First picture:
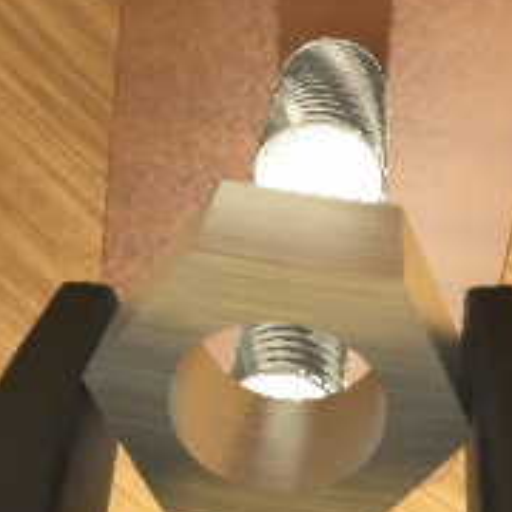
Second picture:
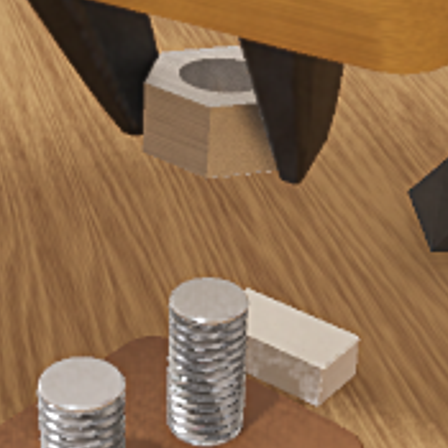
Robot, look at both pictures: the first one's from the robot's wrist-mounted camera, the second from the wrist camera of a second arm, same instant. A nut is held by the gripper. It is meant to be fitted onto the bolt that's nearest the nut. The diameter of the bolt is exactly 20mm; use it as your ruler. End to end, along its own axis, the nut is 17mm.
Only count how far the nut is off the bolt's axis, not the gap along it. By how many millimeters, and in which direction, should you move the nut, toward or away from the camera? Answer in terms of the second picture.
2 mm toward the camera

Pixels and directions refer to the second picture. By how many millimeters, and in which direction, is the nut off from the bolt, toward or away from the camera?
2 mm away from the camera

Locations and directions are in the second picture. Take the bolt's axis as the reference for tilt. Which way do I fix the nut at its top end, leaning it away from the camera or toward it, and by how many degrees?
Toward the camera, 3°

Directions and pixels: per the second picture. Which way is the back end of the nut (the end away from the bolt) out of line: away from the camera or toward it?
Away from the camera

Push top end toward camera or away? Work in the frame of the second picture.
toward

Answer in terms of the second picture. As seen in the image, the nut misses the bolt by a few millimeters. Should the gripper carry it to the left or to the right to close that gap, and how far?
To the left, 1 mm
